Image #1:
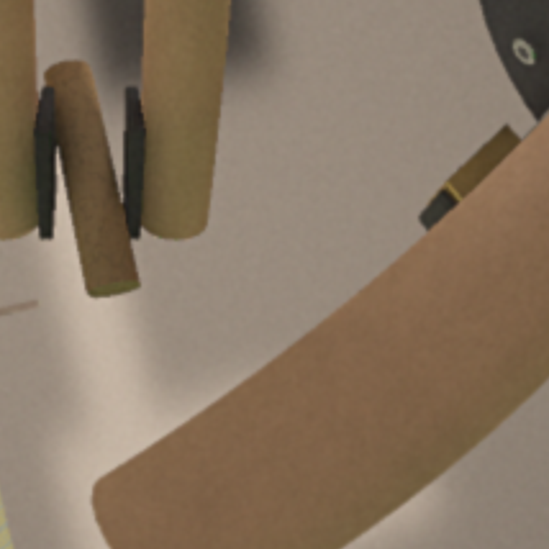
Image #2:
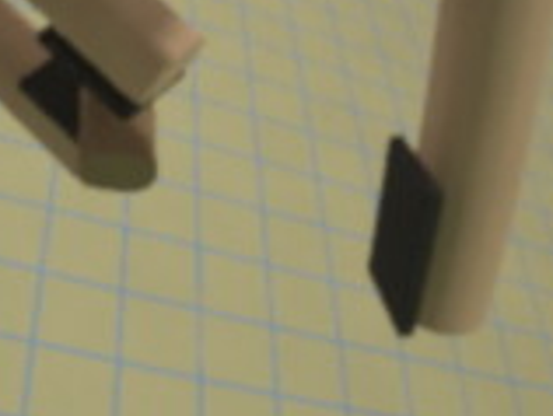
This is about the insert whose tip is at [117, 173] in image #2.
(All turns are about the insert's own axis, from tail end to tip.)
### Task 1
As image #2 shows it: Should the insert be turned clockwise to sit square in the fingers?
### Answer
yes
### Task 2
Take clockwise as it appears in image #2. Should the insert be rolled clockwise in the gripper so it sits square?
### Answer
yes
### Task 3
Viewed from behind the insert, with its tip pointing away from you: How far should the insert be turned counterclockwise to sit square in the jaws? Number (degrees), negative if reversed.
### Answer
10
